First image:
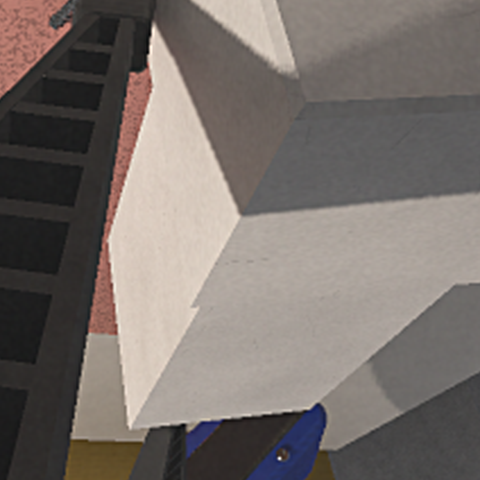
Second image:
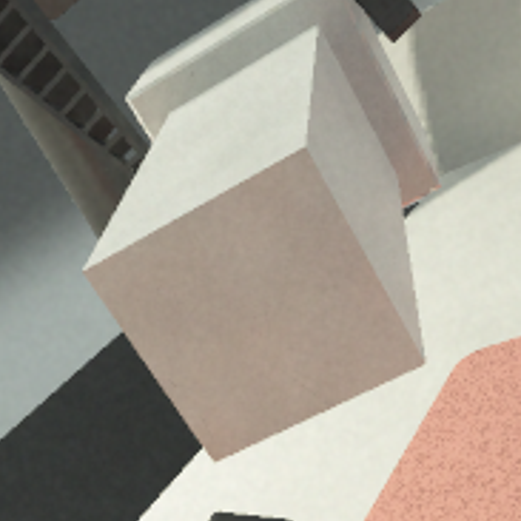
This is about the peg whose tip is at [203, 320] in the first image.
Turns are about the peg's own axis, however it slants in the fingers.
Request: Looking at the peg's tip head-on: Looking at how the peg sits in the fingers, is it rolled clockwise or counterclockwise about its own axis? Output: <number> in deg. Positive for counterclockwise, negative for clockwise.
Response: -14

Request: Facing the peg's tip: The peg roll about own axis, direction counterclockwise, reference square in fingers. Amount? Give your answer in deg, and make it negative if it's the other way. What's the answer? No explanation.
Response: -14

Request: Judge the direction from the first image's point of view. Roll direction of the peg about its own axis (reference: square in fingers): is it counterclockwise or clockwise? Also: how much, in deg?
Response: 14 deg counterclockwise

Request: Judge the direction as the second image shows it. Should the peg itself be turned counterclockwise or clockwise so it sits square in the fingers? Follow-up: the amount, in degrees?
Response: 14 deg counterclockwise
